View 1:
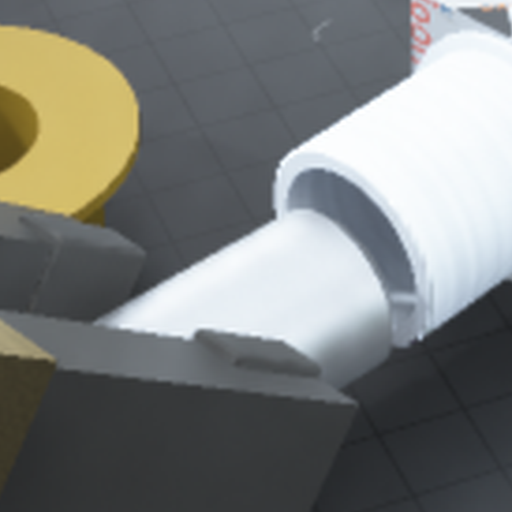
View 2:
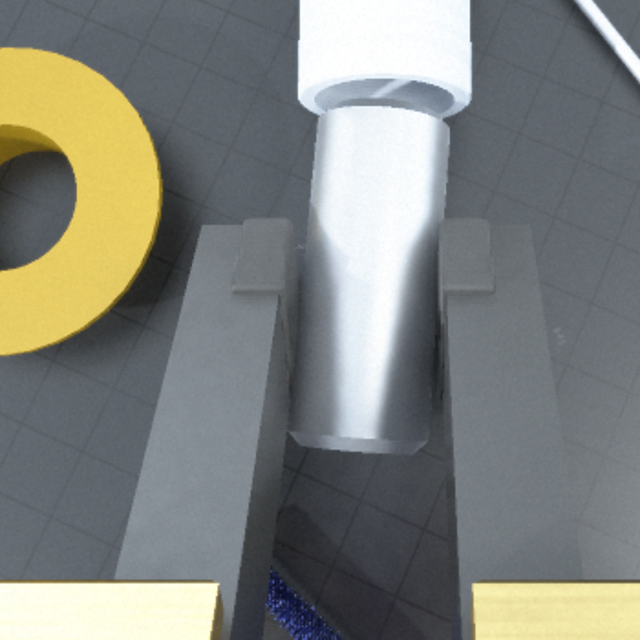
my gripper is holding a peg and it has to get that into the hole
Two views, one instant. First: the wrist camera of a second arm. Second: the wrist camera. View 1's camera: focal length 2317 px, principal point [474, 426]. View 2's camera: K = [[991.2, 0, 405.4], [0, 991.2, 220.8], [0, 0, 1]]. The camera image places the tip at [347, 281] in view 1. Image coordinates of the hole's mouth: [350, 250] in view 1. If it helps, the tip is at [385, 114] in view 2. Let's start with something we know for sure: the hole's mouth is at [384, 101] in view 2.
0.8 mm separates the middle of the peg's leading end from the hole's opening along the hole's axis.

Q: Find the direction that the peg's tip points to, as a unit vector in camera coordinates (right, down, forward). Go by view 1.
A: [0.74, -0.48, 0.48]

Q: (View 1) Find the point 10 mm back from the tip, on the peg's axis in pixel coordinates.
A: [283, 318]

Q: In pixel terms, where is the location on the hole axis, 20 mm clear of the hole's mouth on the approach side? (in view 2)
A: [384, 225]

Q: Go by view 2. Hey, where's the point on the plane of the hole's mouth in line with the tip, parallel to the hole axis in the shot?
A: [385, 109]

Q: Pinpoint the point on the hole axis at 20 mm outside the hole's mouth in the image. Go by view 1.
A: [229, 331]

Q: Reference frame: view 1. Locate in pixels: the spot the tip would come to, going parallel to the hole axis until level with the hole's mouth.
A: [351, 277]

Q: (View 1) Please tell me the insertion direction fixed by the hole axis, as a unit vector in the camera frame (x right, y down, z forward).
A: [0.68, -0.51, 0.52]

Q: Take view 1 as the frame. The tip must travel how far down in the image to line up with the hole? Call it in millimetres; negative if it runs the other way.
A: -2.9

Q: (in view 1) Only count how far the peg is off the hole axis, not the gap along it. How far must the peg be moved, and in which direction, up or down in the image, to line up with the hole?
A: 2.9 mm up

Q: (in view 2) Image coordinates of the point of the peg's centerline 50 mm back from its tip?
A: [358, 426]

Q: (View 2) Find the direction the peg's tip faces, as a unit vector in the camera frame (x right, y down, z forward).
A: [0.08, -0.98, 0.19]

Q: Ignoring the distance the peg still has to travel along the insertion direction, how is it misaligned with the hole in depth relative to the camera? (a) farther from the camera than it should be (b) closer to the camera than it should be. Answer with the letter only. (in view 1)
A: a

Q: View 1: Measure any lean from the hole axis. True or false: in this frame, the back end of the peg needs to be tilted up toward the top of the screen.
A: False

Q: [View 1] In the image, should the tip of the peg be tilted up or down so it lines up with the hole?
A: up

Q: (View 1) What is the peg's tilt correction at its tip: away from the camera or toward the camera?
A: The tip needs 3° away from the camera.

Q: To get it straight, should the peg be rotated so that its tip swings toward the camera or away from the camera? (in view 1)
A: Away from the camera

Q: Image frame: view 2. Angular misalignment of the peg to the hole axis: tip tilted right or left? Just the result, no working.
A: Right

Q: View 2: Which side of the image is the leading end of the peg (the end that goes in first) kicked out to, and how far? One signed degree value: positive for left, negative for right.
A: -4°
